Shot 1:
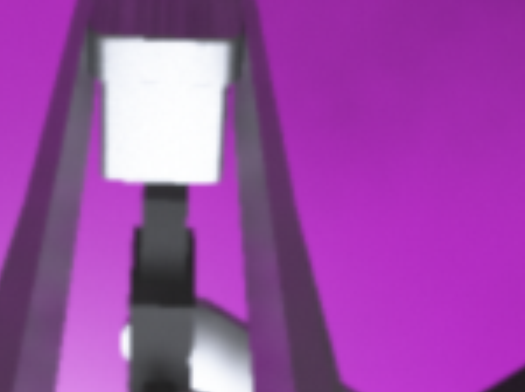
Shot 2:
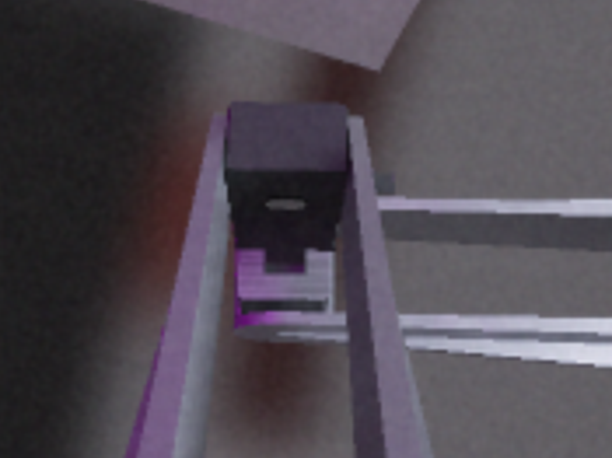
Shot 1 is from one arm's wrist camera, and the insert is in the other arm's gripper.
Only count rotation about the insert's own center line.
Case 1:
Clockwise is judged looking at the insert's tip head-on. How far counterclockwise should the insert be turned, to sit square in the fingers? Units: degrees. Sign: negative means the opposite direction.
0
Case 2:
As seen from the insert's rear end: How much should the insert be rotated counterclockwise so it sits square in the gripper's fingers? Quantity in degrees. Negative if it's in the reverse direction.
0
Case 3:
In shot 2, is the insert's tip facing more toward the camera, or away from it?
away
